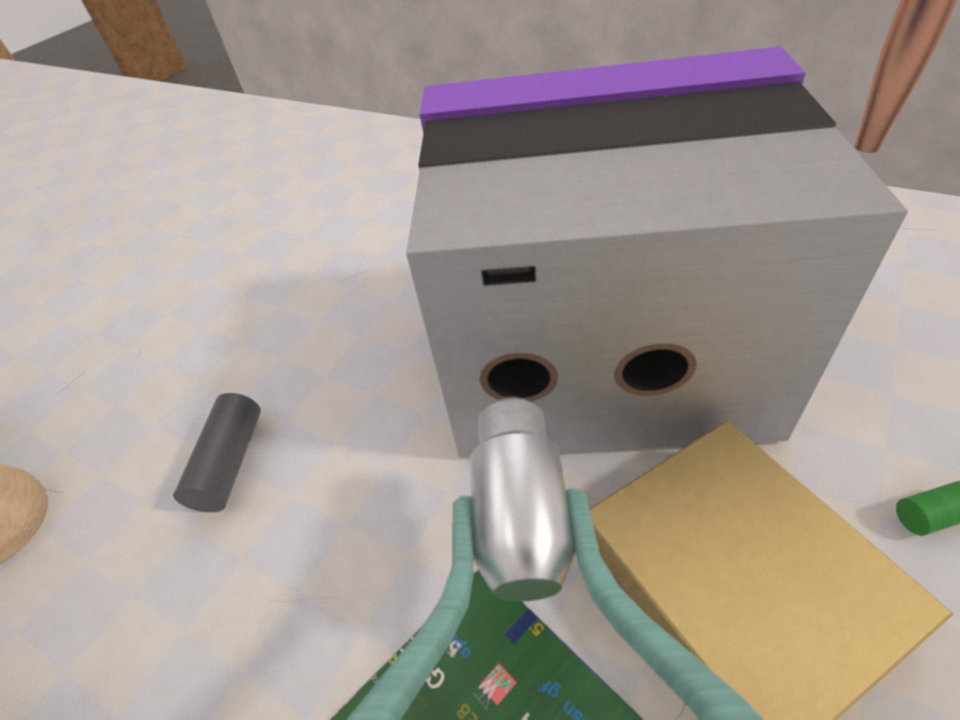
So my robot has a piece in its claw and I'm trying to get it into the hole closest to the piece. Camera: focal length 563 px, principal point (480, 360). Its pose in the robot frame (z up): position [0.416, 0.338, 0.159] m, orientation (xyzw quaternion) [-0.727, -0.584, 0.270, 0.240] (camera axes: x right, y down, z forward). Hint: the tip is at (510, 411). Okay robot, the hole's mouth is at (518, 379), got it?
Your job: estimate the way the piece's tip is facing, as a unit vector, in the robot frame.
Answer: [-0.99, 0.13, 0.03]

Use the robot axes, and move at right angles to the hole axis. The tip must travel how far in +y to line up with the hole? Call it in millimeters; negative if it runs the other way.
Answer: 2

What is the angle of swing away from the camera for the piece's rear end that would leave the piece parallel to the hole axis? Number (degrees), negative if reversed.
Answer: -2

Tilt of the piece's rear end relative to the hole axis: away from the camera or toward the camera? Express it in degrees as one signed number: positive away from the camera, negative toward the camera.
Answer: 2

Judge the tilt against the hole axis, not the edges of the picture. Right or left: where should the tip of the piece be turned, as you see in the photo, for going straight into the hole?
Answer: right

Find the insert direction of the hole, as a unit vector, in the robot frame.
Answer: [-0.98, 0.19, 0.00]

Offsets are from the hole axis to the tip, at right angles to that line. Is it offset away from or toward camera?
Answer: Toward

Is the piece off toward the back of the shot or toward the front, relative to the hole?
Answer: Toward the front

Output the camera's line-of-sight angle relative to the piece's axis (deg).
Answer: 55

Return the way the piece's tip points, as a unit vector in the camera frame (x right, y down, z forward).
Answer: [-0.05, -0.76, 0.65]

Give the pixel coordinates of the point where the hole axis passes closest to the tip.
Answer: (520, 414)

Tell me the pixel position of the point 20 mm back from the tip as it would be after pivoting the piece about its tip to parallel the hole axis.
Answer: (511, 479)

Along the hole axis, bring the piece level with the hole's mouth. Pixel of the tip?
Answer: (509, 375)
